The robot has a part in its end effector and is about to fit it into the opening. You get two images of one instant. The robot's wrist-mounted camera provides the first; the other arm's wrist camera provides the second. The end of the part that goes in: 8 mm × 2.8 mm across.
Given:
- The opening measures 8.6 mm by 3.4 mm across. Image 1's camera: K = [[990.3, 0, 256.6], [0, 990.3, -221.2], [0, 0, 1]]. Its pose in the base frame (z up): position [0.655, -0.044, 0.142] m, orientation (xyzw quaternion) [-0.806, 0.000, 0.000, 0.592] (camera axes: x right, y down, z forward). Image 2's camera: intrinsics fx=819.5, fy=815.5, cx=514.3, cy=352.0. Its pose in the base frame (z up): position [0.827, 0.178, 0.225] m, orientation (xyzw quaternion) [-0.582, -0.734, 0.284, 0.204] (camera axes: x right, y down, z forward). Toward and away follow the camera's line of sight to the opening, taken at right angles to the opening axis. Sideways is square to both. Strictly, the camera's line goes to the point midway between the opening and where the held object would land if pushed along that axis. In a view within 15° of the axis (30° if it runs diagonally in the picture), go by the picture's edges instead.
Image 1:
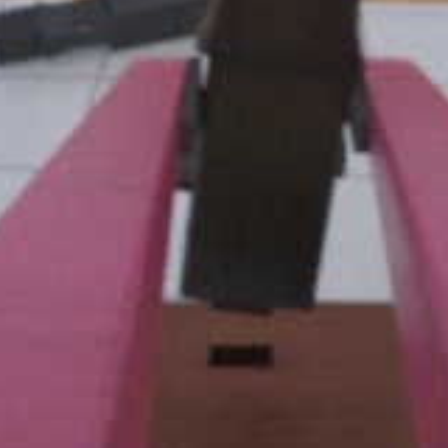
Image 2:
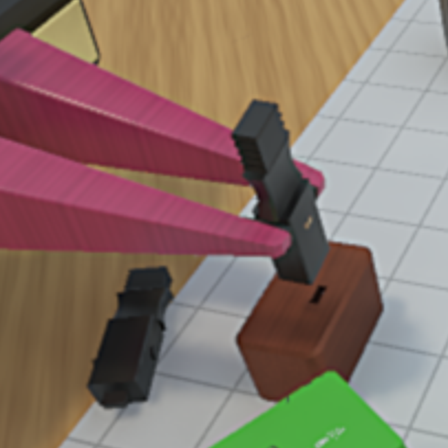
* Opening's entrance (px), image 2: [317, 294]

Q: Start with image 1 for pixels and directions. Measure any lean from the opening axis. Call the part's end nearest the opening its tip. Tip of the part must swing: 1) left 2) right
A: 2

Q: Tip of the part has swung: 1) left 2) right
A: 1
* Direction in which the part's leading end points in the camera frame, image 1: [-0.13, 0.96, 0.24]
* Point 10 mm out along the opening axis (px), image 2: [311, 273]

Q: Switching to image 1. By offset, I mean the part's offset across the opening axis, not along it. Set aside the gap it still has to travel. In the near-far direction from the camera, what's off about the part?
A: It's too near the camera.

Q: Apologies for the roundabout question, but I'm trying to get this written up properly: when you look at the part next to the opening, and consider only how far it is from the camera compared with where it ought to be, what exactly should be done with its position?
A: Move it farther from the camera
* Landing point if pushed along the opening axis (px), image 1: [241, 364]
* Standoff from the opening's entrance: 9.7 mm
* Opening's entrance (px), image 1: [241, 355]

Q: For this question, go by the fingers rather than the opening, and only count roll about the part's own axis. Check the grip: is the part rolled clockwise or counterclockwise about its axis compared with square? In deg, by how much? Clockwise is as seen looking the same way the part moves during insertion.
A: 0°
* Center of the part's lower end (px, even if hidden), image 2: [308, 273]
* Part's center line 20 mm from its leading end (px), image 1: [261, 172]
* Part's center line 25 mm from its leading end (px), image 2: [290, 222]
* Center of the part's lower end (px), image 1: [241, 305]
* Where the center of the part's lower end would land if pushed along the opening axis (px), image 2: [314, 293]

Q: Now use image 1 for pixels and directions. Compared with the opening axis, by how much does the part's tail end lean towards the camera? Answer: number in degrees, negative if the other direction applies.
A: -3

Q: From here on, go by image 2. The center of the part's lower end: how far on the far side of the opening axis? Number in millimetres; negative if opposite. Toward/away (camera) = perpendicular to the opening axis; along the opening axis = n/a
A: 0.7

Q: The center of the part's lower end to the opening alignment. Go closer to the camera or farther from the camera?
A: Closer

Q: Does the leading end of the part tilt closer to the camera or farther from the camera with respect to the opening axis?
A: Farther
